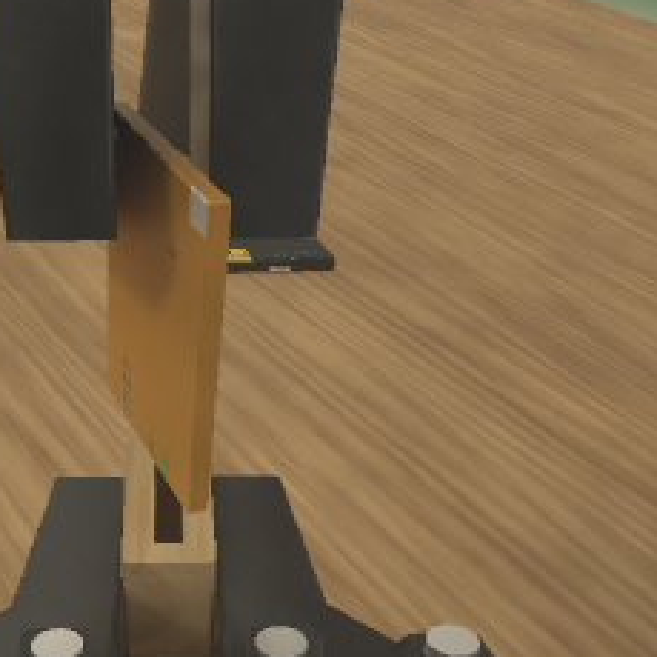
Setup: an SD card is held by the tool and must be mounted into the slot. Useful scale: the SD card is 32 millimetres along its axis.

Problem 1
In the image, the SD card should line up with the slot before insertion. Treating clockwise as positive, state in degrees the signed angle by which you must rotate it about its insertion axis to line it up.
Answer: +22°
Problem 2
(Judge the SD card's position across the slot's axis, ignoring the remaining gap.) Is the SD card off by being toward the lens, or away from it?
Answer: Toward the lens, 1 mm.
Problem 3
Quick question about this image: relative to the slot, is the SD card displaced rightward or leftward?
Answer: It's displaced leftward.
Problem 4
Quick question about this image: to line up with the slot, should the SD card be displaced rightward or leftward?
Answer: It should be displaced rightward.
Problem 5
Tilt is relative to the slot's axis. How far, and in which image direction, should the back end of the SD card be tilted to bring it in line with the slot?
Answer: 2° to the left
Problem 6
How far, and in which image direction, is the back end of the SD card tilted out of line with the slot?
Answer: 2° to the right
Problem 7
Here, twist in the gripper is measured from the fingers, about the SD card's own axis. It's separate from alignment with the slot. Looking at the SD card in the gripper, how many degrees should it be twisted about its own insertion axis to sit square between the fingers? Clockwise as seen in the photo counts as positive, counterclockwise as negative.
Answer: 18°
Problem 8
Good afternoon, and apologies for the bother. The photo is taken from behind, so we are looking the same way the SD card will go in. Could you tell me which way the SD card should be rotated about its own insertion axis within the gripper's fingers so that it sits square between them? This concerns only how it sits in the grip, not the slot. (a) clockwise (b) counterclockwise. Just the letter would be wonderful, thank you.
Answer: a
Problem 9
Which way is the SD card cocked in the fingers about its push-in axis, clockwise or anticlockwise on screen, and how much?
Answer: anticlockwise, 18°
